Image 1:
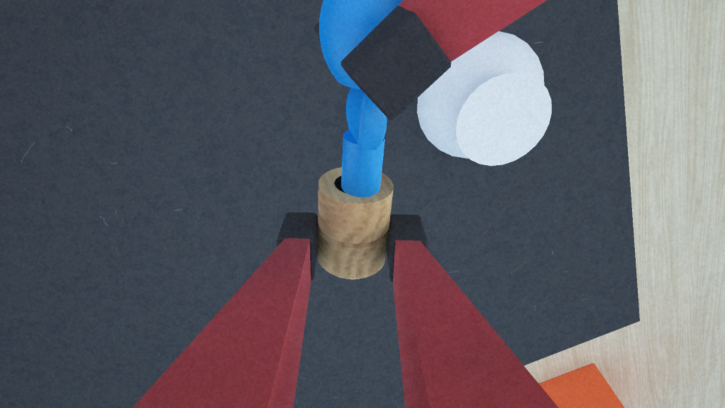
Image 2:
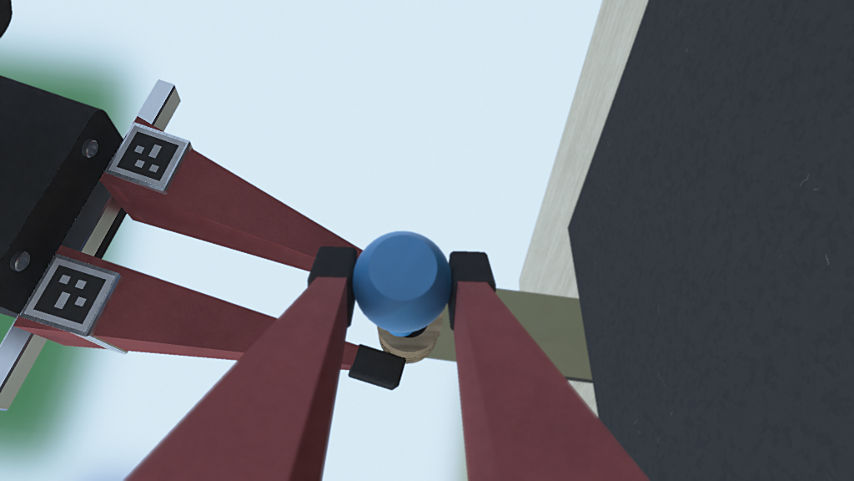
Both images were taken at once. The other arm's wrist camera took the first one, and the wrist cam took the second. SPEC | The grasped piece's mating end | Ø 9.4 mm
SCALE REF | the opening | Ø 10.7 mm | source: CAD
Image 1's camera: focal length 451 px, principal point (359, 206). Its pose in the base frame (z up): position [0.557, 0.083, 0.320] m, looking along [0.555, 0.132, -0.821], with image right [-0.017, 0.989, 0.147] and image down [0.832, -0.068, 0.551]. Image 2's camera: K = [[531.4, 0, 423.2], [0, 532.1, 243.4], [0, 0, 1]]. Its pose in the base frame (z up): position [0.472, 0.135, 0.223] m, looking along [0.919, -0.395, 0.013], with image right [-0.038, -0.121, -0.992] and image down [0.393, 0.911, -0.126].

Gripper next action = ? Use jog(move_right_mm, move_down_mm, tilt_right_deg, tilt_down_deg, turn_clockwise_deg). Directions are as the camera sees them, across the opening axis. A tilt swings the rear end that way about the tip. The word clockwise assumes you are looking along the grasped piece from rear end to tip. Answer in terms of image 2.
jog(2.3, -0.5, 0, 0, 0)
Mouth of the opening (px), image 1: (356, 183)
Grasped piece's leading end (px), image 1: (360, 187)
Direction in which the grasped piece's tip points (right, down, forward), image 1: [-0.06, 0.84, 0.54]
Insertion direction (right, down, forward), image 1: [-0.06, 0.84, 0.54]
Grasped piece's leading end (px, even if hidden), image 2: (401, 319)
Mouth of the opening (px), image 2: (409, 318)
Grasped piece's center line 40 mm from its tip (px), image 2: (402, 276)
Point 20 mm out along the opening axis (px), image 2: (411, 299)
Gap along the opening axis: 0 mm
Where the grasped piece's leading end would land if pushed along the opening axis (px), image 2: (401, 320)
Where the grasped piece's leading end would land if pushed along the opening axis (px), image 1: (360, 188)
